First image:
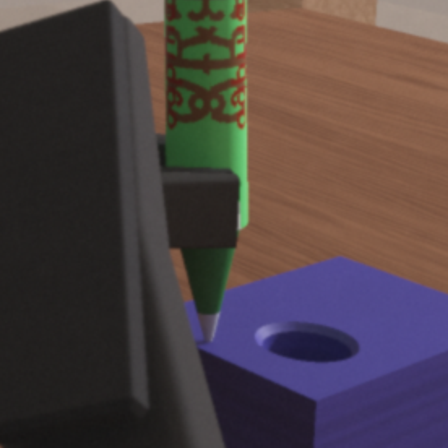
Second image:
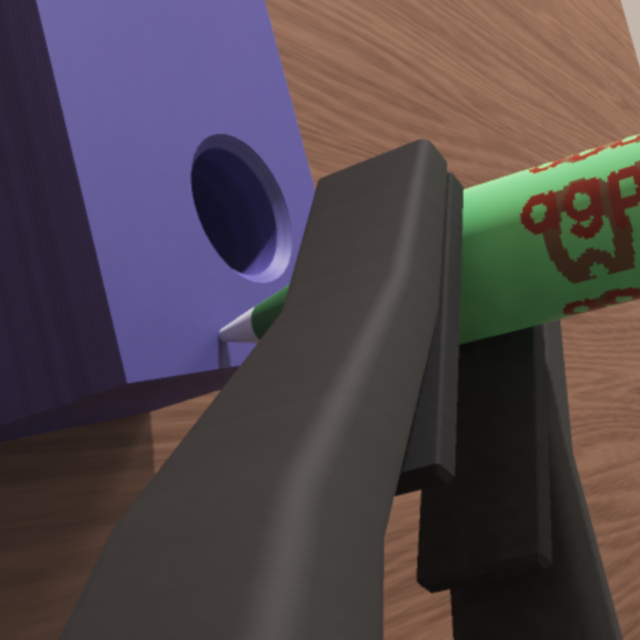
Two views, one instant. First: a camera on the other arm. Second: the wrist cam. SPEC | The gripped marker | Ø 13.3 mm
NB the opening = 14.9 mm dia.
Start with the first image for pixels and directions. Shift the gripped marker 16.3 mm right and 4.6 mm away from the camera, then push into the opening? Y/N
No. Tilt the gripped marker's rear end 3° right, pivoting on its leading end. Then make that move, and slide it straight in.
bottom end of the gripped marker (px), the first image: [208, 340]
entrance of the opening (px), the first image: [307, 341]
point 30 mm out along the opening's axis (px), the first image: [317, 167]
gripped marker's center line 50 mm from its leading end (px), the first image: [205, 45]
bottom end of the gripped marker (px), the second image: [223, 335]
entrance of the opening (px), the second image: [244, 207]
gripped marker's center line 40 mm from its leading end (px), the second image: [587, 232]
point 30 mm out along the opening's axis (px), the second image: [483, 114]
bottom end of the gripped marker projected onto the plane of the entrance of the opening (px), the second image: [222, 335]
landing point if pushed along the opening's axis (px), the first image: [208, 341]
